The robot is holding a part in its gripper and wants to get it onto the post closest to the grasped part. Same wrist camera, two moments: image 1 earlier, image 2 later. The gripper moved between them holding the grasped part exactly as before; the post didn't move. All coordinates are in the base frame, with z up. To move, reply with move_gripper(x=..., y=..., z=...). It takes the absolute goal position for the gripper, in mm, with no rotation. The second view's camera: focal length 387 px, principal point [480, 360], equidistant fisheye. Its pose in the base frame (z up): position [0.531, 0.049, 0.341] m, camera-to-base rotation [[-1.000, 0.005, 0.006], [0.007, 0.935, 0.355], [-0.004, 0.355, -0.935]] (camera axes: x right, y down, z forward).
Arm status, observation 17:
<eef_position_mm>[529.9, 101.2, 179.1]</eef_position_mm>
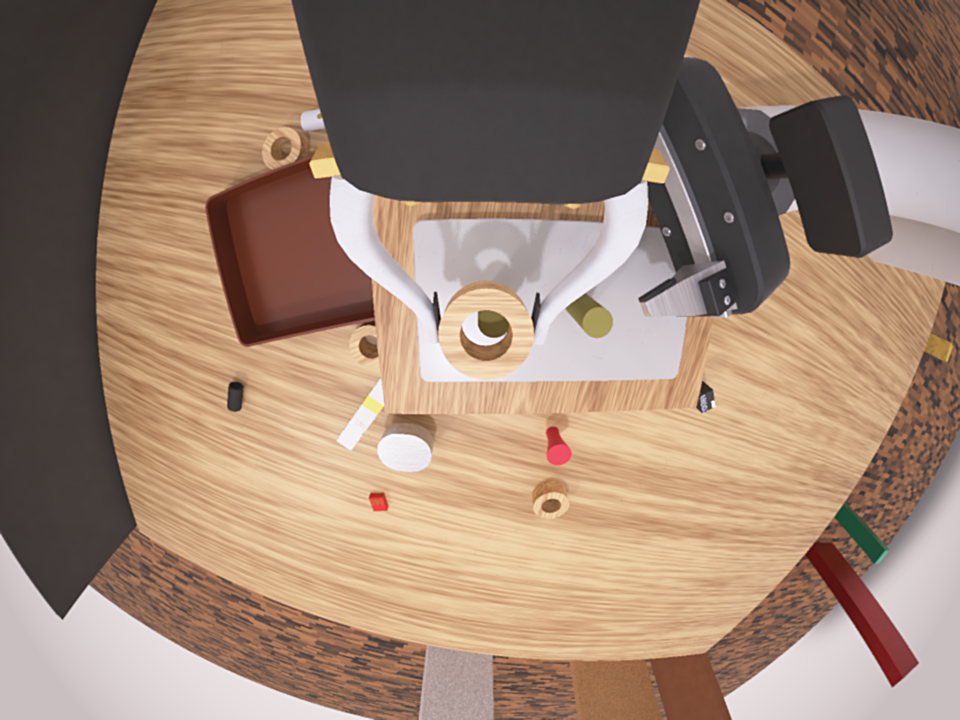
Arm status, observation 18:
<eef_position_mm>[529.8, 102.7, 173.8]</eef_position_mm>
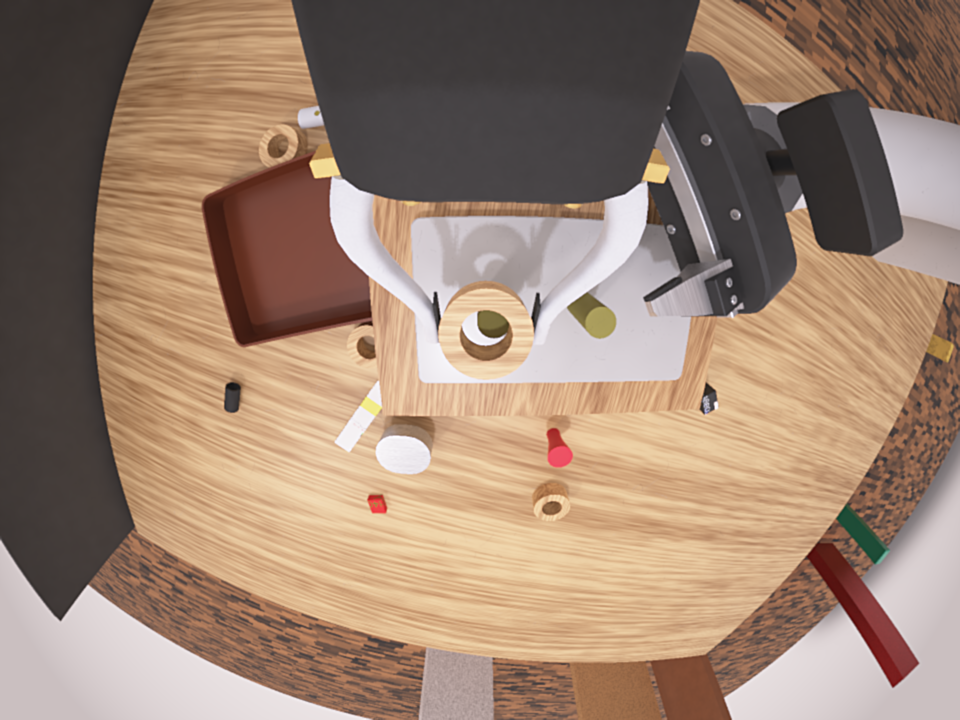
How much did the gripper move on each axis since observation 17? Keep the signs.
[-0.1, 1.5, -5.3]
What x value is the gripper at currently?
529.8
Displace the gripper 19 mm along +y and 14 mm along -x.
move_gripper(x=515.8, y=121.7, z=173.8)
